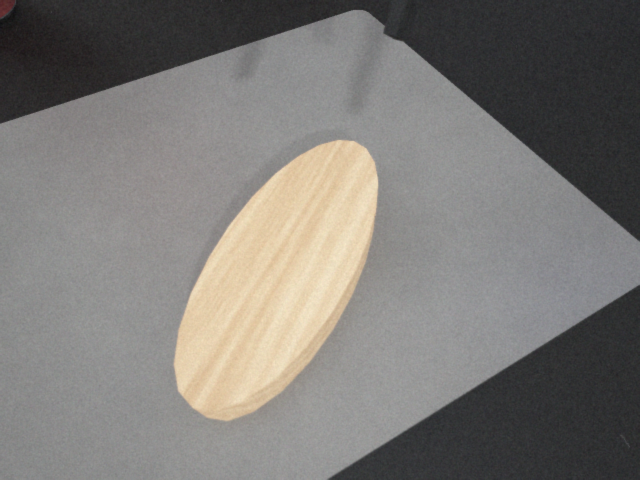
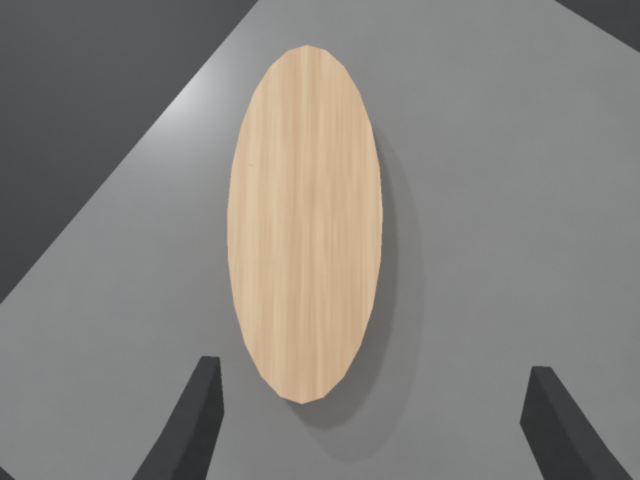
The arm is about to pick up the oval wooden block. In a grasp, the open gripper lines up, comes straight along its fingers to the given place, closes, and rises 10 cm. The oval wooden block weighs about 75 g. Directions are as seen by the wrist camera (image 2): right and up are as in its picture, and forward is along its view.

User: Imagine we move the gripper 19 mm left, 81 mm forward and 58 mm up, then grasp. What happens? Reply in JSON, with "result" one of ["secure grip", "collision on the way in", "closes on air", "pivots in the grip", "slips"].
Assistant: {"result": "secure grip"}

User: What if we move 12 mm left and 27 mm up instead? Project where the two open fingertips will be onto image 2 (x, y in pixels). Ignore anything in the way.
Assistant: (173, 277) and (475, 285)

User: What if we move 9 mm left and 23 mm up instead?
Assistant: (184, 290) and (487, 298)

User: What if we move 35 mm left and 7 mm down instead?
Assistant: (78, 416) and (378, 426)

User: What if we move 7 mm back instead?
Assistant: (216, 394) and (537, 405)
